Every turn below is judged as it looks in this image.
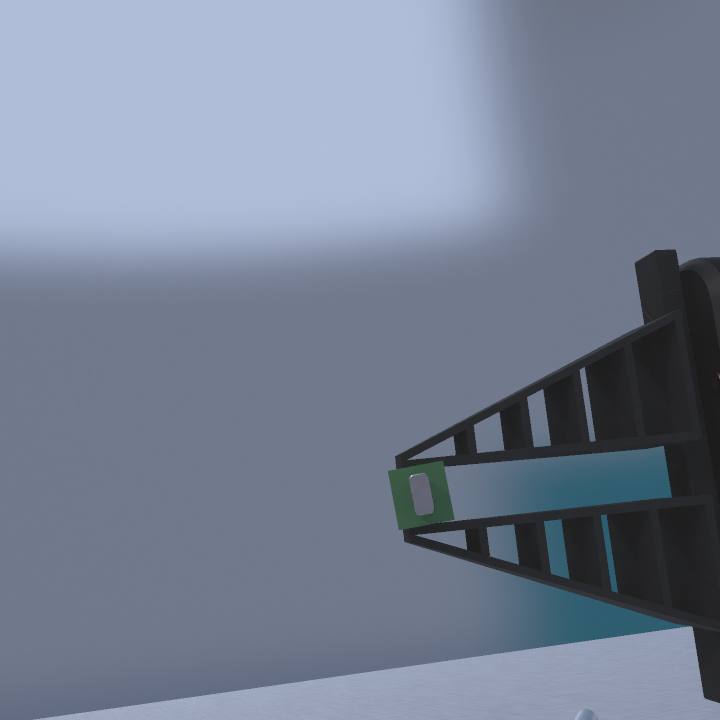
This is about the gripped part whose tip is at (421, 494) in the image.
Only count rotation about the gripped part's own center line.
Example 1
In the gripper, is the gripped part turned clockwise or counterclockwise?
Counterclockwise
